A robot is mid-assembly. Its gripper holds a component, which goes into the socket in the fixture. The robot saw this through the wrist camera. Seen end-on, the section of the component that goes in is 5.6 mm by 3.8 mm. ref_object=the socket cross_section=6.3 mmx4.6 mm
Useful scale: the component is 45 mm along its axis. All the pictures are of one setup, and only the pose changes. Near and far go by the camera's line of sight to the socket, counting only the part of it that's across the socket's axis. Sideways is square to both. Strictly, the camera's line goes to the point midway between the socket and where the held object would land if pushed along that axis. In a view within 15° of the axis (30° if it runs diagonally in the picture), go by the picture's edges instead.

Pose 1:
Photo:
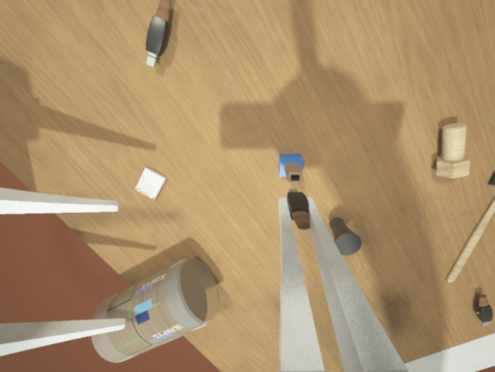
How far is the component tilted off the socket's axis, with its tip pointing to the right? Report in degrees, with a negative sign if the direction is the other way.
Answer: 0

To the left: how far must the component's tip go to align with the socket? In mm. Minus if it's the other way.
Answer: -5

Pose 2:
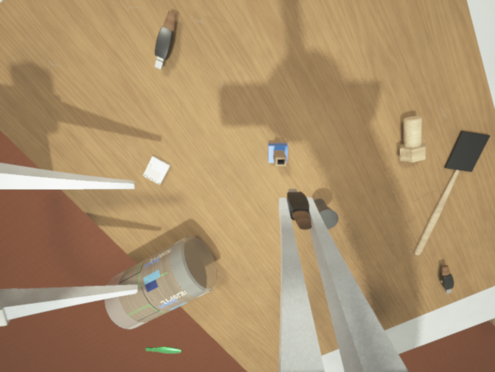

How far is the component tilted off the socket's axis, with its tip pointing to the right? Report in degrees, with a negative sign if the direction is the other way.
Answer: 0

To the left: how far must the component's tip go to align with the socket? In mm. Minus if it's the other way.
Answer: 0

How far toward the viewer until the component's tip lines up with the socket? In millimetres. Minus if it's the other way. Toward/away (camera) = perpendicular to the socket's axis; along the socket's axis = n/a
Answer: 0

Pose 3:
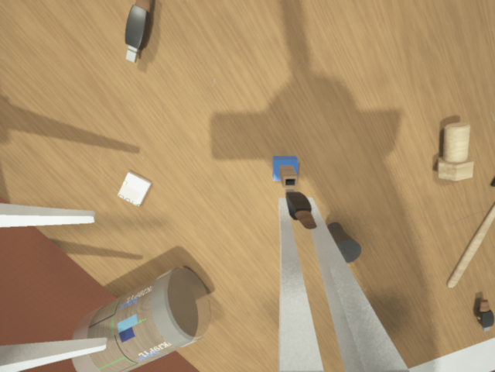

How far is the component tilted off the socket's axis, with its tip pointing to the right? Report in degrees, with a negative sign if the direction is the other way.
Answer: -6

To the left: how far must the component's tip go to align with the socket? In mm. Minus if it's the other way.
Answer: -3

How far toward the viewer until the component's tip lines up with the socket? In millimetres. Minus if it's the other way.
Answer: 2

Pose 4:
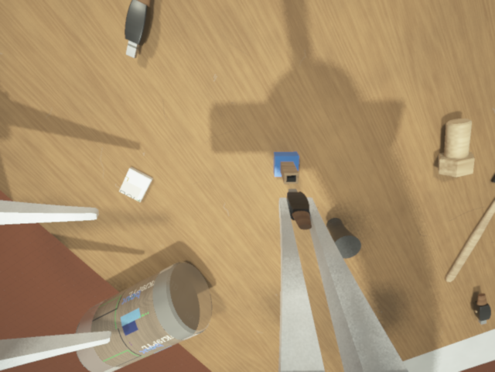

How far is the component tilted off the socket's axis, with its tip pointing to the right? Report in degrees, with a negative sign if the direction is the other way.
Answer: -1

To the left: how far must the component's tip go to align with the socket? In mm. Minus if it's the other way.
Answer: -3

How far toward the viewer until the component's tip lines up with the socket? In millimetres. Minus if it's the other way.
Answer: 4

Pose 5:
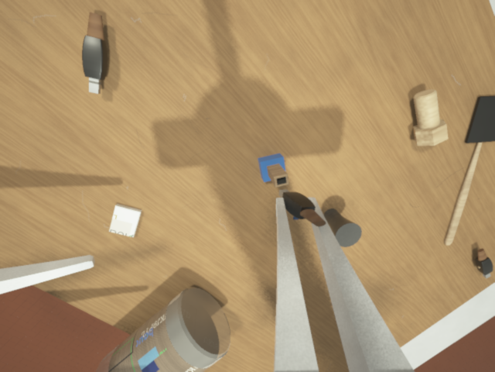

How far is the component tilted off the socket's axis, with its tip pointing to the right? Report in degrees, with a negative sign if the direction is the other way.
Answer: -11

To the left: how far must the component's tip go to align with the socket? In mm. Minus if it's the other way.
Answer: -2

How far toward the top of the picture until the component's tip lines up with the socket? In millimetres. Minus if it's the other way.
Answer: 4

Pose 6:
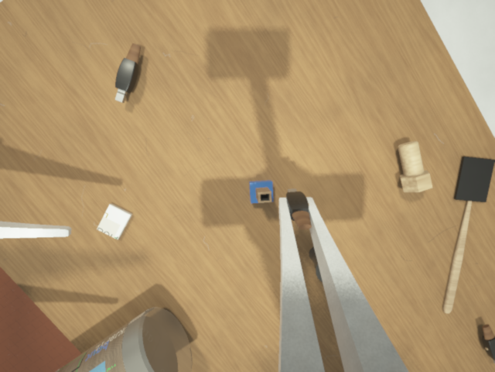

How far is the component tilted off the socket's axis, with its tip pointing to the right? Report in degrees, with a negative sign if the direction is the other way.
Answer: 3

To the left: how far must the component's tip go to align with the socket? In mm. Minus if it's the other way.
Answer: 16

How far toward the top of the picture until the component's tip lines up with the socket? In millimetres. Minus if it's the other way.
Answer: -7

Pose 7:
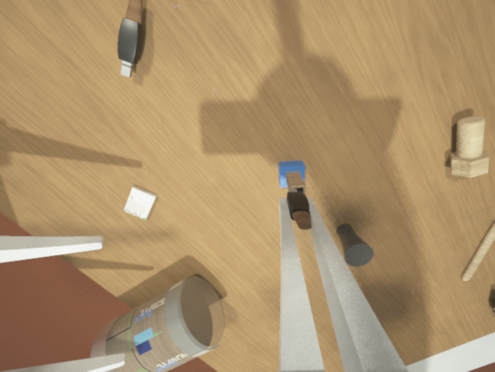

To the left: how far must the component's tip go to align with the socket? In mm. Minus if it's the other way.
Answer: -4

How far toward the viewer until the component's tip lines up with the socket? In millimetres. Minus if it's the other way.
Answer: -3

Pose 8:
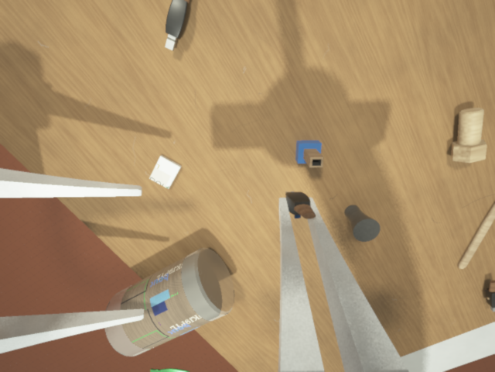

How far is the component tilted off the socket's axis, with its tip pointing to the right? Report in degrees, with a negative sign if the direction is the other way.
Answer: -9

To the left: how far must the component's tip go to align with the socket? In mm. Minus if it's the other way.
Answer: -27
